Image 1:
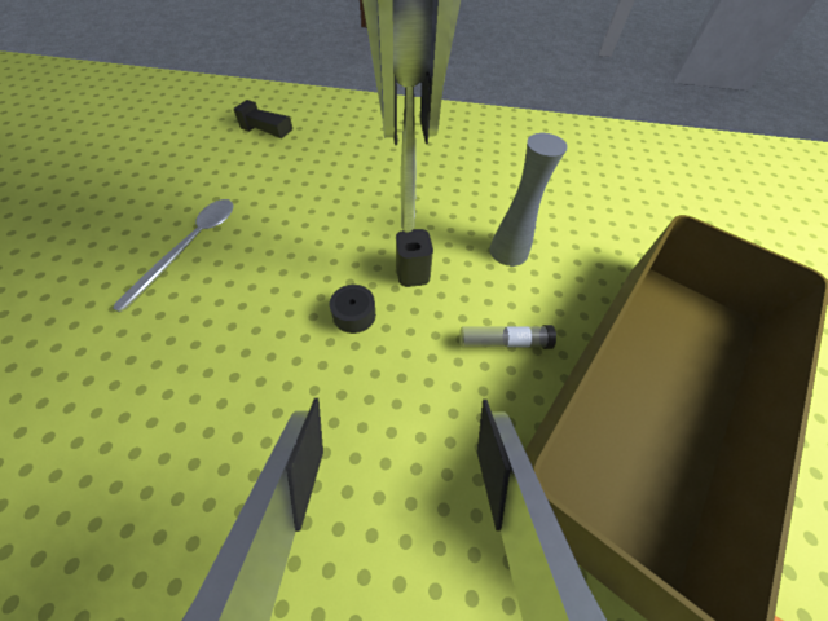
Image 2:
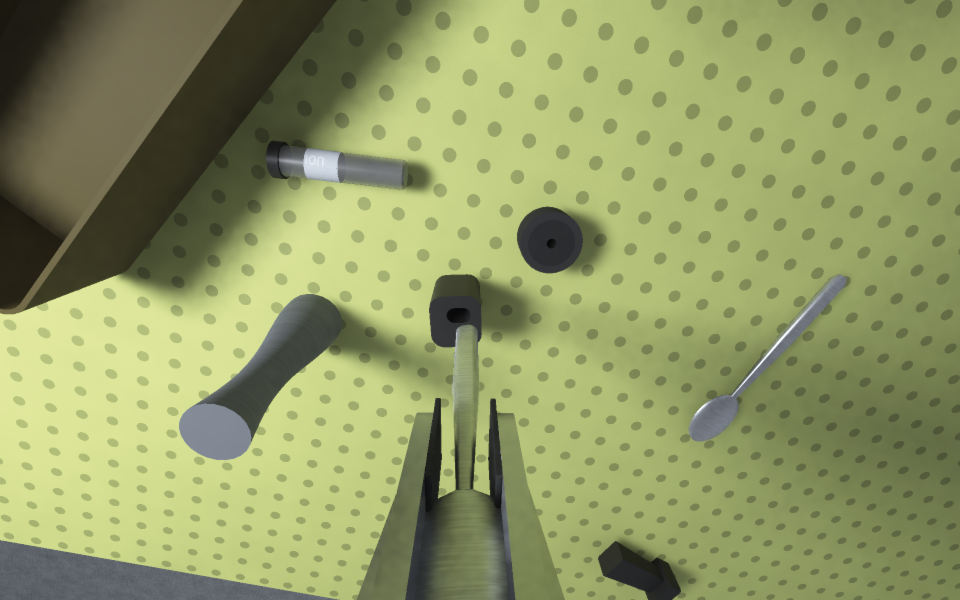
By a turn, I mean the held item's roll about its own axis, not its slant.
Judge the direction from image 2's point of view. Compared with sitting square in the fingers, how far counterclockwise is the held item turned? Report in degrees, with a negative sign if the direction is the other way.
4
